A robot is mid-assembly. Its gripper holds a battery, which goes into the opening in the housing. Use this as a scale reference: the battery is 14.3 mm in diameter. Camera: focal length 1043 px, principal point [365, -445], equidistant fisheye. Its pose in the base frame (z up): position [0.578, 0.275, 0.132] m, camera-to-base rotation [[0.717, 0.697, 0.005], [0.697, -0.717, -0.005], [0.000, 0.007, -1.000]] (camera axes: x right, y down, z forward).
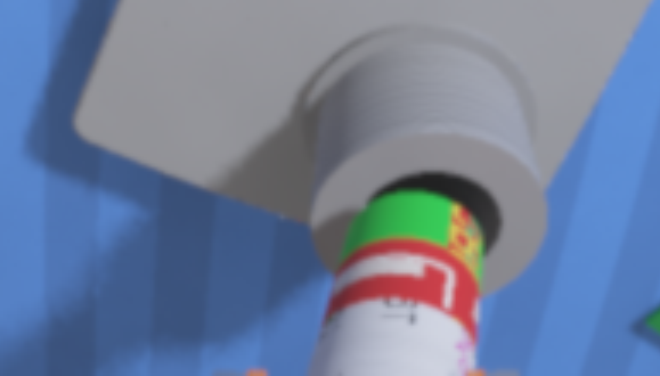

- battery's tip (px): [414, 243]
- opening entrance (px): [429, 226]
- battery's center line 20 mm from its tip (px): [393, 364]
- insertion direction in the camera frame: [0.00, -0.01, 1.00]
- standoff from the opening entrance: 4.5 mm
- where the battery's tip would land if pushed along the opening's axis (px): [413, 219]
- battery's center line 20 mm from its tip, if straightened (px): [423, 370]

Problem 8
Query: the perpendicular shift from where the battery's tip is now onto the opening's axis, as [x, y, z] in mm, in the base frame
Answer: [2.1, 0.5, 0.0]

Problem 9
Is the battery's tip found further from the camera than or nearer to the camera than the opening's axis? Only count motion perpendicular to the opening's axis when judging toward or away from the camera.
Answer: nearer

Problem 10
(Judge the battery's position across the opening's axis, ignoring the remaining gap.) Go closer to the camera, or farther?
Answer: Farther.

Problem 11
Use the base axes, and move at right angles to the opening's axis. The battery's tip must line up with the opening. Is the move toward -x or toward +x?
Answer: +x

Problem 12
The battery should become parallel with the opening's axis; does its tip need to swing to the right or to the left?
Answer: left

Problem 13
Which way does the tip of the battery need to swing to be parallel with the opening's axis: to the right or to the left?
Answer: left

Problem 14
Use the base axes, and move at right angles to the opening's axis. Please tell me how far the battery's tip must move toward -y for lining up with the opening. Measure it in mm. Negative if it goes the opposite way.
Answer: -0.5

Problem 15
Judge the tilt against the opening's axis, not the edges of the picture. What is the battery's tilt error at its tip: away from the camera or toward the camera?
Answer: The tip is off by 3° away from the camera.

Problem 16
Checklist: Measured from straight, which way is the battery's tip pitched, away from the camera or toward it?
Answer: The tip is pitched 3° away from the camera.

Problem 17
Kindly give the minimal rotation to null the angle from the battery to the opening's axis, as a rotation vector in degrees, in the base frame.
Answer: [-4, 7, 0]
